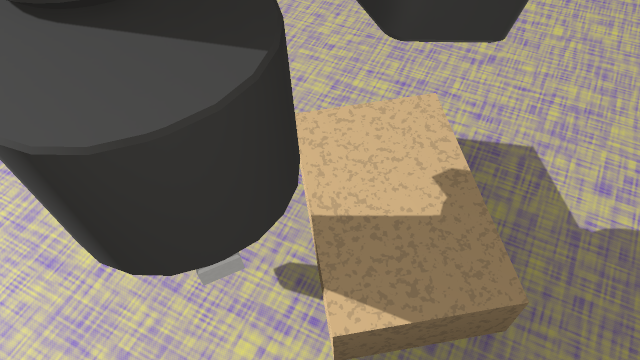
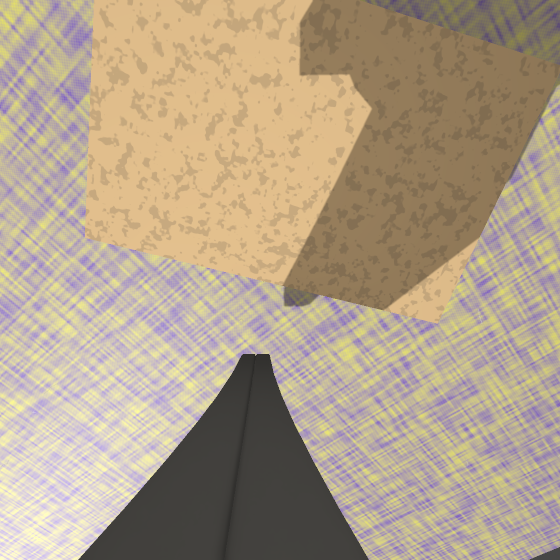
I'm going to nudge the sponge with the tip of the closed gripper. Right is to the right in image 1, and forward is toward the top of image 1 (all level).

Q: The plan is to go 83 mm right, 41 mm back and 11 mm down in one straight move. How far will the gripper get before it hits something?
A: About 36 mm
